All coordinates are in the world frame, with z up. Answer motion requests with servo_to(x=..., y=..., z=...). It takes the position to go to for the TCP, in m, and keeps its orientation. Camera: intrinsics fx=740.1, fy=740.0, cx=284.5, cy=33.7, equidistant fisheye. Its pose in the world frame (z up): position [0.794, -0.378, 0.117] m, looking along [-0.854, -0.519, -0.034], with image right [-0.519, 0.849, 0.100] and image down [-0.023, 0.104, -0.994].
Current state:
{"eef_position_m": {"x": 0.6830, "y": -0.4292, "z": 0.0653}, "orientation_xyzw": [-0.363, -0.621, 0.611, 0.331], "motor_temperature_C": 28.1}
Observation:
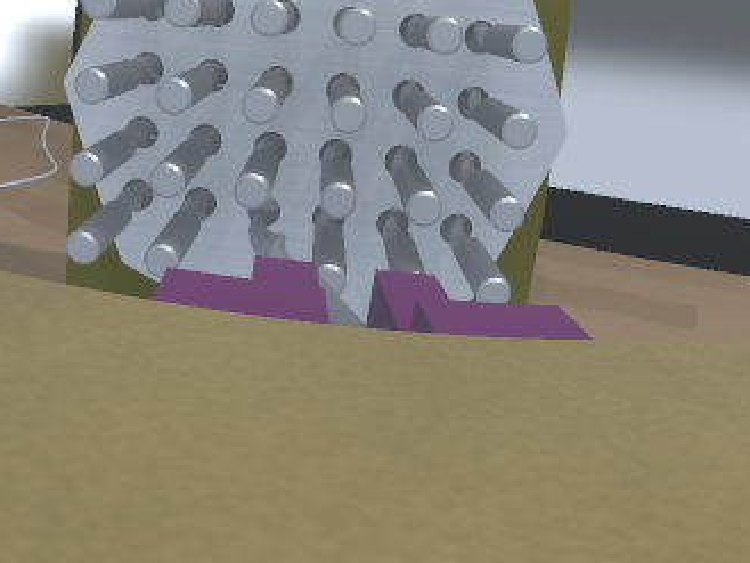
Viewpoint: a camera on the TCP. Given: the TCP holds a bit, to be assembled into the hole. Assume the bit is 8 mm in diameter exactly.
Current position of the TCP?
{"x": 0.6830, "y": -0.4292, "z": 0.0653}
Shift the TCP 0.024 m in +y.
servo_to(x=0.6830, y=-0.4052, z=0.0653)
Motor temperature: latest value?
28.1 C
